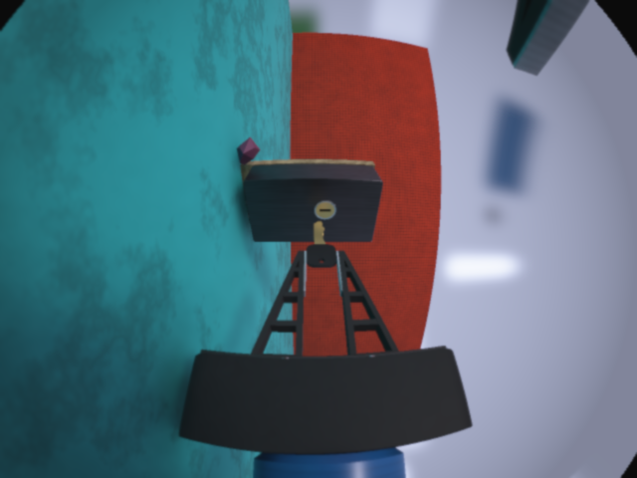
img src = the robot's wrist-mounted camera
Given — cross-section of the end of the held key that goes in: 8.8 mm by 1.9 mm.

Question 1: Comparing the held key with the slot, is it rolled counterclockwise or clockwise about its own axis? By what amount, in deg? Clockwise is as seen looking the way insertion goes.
0°
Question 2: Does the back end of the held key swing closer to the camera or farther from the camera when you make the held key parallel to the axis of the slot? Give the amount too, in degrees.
0°
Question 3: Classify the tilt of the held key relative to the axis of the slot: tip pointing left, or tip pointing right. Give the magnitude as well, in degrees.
0°
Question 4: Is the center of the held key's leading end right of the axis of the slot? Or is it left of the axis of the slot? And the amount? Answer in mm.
Left, 5.2 mm
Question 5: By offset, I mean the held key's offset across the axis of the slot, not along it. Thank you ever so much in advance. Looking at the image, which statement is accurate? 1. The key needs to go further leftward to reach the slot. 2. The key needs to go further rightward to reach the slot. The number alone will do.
2
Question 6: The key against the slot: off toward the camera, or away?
away
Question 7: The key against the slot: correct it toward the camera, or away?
toward the camera
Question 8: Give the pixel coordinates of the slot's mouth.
(325, 210)
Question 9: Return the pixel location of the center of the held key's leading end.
(319, 222)
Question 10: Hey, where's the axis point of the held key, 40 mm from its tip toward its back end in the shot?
(321, 257)
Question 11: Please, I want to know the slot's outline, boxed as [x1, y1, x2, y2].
[319, 209, 331, 211]
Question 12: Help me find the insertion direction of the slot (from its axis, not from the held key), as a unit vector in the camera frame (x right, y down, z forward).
[0.00, -0.68, 0.74]
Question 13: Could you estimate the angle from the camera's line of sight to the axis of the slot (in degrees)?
32°
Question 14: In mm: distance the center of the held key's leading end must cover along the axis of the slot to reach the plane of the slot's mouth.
8.1 mm
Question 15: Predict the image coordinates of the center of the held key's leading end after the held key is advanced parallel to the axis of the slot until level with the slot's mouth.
(319, 216)
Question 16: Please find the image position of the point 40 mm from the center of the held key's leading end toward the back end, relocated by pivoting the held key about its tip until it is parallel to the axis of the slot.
(321, 257)
